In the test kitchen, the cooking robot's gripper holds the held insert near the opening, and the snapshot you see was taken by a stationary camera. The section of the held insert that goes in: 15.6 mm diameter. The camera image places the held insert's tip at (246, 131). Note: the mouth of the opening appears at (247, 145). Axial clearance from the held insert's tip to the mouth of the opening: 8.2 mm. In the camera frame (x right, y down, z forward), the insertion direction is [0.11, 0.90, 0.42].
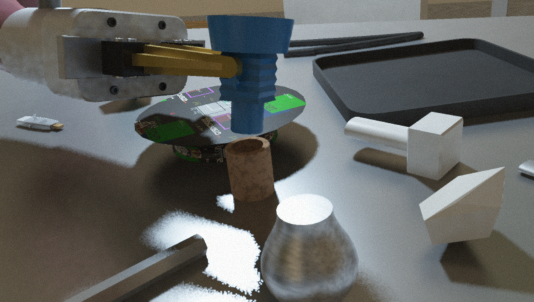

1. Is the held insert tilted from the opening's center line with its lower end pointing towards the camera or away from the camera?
towards
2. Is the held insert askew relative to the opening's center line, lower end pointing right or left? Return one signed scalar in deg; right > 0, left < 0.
-9
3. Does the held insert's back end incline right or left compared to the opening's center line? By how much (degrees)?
right, 9°
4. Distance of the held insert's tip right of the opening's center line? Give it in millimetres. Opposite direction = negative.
+0.8
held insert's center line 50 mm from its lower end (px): (250, 22)
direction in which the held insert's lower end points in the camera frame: [-0.04, 0.97, 0.24]
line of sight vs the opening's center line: 66°
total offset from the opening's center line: 2.0 mm
